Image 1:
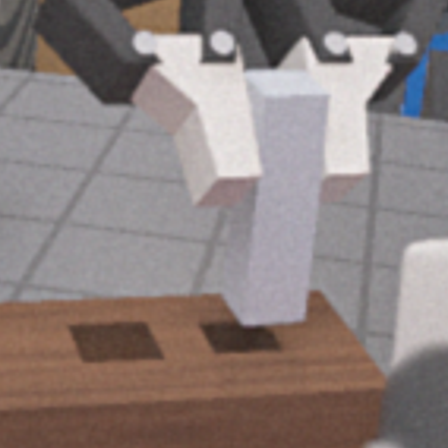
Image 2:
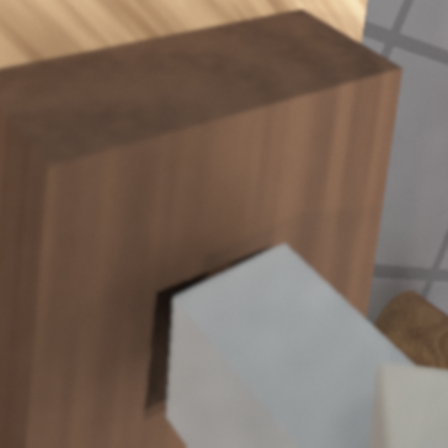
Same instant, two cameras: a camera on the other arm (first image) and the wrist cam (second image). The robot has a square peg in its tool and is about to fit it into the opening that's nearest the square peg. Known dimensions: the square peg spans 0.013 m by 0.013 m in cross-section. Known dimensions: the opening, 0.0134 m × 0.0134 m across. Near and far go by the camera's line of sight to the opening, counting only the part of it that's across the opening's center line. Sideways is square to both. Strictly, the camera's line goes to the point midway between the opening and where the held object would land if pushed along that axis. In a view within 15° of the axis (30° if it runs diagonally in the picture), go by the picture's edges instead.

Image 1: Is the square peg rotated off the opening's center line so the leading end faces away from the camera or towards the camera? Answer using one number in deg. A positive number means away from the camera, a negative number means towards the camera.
1
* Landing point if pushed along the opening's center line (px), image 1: x=260, y=330
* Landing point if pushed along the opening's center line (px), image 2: x=198, y=293

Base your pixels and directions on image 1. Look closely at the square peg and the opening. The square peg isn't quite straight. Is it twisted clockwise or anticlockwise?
anticlockwise

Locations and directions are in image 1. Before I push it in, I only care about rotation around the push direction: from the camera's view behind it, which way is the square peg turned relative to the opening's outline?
Counterclockwise
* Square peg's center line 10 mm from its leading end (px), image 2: x=288, y=397

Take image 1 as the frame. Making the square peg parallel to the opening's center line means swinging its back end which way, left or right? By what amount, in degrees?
0 degrees

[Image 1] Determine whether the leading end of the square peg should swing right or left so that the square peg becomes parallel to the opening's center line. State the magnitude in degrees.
0 degrees
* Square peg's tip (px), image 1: x=262, y=311
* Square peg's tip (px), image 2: x=223, y=322
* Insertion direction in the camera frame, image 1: [-0.06, 0.89, 0.44]
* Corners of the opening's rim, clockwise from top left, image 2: x=159, y=294, x=268, y=250, x=254, y=360, x=147, y=414
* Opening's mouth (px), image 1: x=239, y=335

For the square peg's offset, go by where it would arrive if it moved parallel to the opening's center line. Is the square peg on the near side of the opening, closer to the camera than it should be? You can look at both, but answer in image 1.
No
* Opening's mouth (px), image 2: x=209, y=329

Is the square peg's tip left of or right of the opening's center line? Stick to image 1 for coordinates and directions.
Right
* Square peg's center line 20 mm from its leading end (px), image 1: x=272, y=220
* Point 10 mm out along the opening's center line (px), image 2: x=268, y=400
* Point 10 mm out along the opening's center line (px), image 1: x=244, y=290

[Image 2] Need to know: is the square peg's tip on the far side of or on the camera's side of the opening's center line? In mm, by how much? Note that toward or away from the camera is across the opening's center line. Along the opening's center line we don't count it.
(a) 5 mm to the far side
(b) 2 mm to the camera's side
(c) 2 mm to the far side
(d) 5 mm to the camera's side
d
